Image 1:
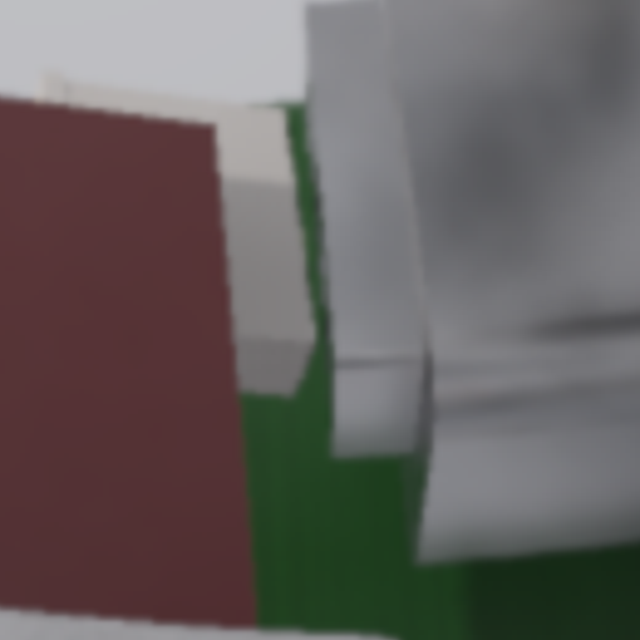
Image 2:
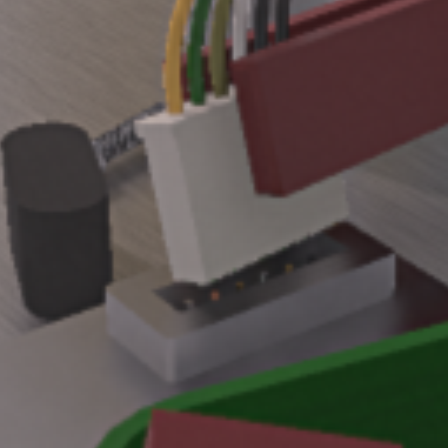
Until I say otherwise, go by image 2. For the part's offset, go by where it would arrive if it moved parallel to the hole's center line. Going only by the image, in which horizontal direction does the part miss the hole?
Rightward
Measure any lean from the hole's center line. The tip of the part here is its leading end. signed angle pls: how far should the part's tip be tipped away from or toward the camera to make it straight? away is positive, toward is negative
+13°
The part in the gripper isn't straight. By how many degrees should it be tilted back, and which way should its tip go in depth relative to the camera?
13°, tip away from the camera
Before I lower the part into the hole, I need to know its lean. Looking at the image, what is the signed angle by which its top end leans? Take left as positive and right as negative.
10°
